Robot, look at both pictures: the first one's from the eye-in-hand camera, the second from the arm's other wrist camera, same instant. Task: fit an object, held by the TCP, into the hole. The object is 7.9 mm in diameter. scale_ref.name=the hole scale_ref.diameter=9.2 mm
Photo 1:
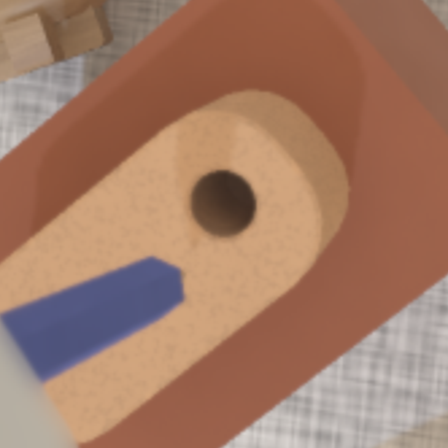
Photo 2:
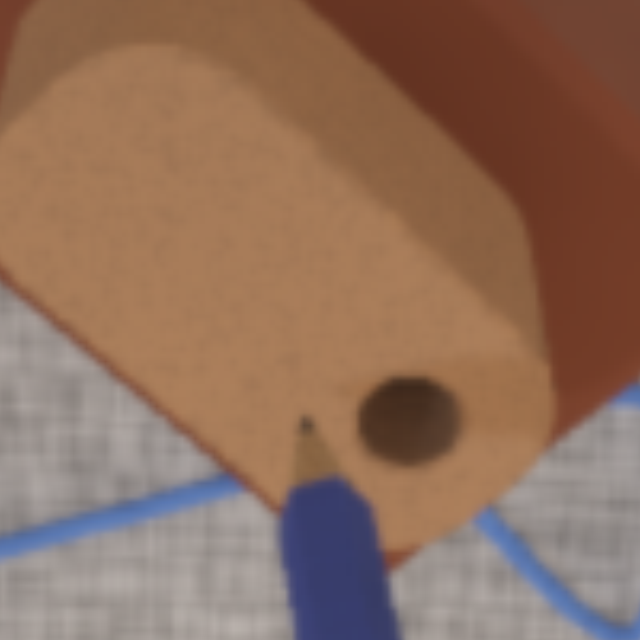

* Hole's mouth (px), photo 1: (222, 204)
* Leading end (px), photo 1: (182, 275)
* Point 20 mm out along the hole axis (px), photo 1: (193, 227)
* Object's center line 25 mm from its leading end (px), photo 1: (141, 294)
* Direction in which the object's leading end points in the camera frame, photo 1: [0.28, 0.09, 0.95]
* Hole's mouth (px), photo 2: (409, 424)
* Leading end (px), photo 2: (305, 419)
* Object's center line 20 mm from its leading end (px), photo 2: (328, 536)
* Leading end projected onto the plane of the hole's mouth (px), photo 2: (305, 388)
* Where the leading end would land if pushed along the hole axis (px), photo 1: (191, 267)
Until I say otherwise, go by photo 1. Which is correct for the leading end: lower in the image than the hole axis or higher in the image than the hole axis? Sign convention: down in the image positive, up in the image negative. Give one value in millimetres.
8.8
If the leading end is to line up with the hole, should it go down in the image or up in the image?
Up
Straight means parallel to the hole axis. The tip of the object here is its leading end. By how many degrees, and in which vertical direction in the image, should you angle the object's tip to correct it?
5° up
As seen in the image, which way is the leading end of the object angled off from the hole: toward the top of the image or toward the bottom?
bottom
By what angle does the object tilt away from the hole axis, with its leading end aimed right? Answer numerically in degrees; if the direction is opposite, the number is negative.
0
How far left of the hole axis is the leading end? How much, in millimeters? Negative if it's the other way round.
4.3
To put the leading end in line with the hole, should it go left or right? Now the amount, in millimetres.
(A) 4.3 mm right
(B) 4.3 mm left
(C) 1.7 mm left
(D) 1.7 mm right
A
